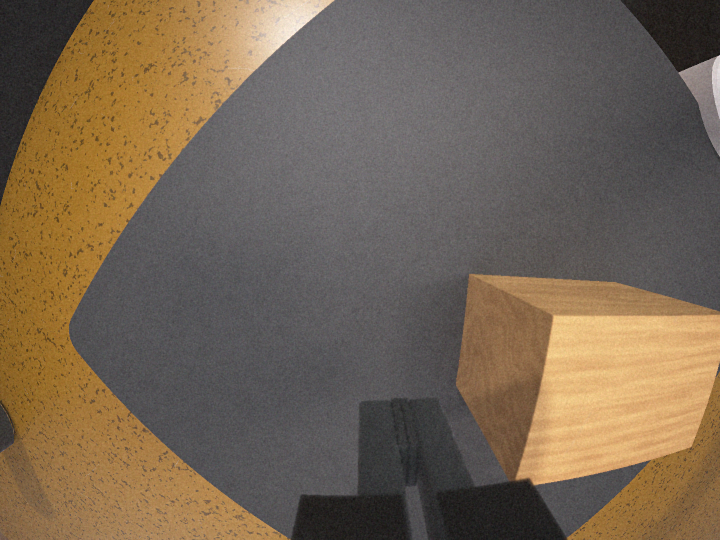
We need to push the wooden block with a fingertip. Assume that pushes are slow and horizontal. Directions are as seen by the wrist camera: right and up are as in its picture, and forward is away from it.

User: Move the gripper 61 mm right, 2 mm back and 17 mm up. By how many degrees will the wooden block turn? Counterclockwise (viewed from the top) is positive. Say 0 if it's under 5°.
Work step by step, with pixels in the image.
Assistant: The push goes from [398, 416] to [578, 356].
In the image, it goes mostly right.
The center of mass is at [584, 359]. Projected to the push's height, it's at [629, 388].
The push's line passes above the center of mass.
Pushing right, above the center of mass, turns it clockwise.
Answer: -11
